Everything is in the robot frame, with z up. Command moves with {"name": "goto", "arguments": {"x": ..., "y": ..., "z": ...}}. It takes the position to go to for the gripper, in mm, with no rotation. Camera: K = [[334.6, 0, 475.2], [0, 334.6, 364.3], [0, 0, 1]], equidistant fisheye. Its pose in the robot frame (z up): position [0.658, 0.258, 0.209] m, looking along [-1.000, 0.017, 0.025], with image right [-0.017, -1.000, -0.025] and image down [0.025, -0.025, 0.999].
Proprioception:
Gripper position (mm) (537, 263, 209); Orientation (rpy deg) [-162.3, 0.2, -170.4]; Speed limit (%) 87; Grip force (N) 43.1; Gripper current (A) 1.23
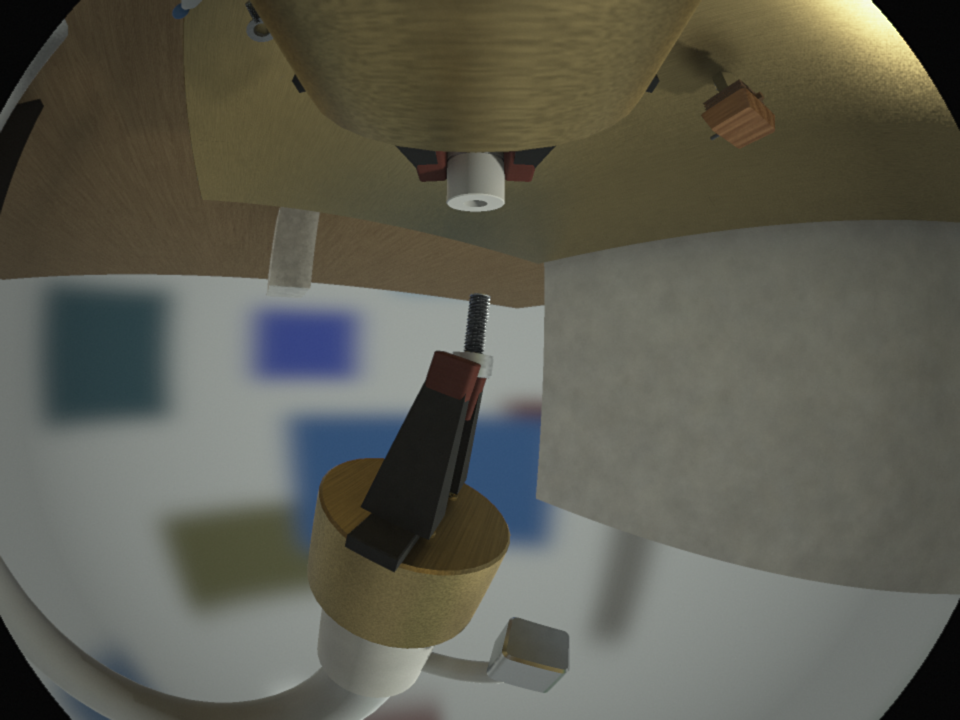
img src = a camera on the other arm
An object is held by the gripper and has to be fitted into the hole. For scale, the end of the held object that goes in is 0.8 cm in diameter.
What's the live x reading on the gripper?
537 mm
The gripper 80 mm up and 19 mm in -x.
{"name": "goto", "arguments": {"x": 518, "y": 263, "z": 289}}
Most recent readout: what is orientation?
[-162.3, 0.2, -170.4]
